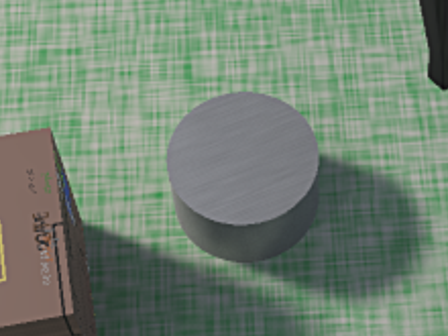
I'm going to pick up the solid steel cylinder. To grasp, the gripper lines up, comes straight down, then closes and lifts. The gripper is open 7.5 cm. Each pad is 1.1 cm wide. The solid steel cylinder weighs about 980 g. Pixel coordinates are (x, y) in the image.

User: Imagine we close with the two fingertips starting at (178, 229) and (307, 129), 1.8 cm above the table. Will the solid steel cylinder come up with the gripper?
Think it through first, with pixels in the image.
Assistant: Way in: clear.
The fingers overlap it by 2.0 cm from their tips.
Width at the pads: 6.5 cm
Once gripped, the pads press on it head-on.
Weight: about 980 g
Center of mass: (244, 177), 0.0 cm horizontally from the middle of where it's gripped
The pads can hold that.
Answer: Yes
